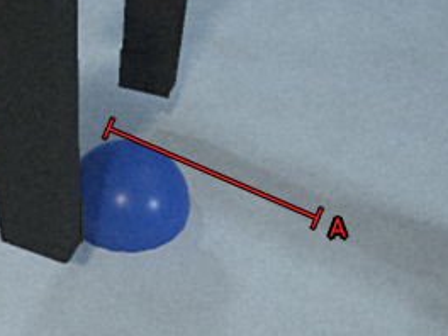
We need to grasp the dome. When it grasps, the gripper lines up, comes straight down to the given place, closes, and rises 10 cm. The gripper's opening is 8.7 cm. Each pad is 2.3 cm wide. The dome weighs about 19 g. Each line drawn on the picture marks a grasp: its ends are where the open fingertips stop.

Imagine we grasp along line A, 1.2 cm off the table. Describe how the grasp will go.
A finger catches its edge, and pushes it aside.
